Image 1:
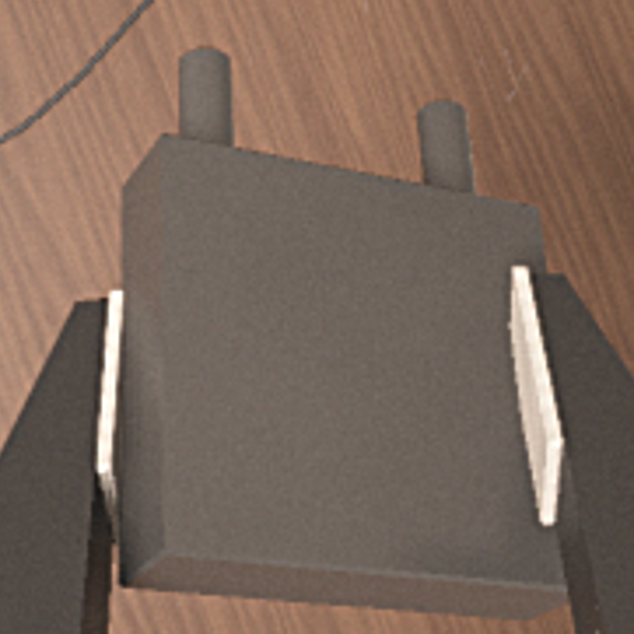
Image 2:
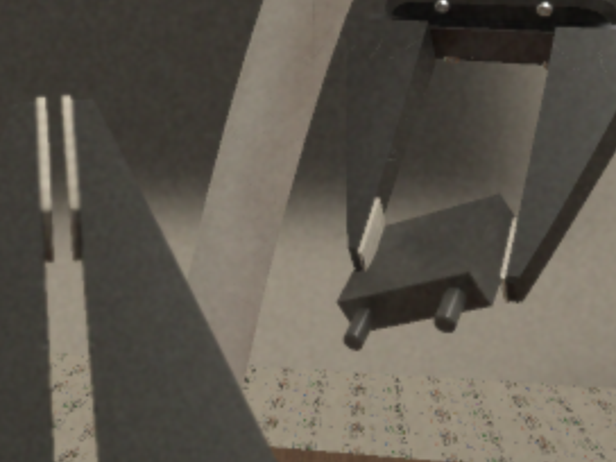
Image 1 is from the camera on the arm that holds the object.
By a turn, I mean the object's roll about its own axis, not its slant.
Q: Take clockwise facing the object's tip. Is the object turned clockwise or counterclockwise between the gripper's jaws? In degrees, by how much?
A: Counterclockwise, 28°
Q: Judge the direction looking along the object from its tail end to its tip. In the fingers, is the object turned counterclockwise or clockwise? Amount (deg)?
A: Clockwise, 28°
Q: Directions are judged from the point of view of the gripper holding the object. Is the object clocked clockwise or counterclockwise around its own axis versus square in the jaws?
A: Clockwise
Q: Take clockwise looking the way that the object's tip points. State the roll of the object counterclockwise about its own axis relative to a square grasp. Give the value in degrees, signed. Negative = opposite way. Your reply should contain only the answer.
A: -28
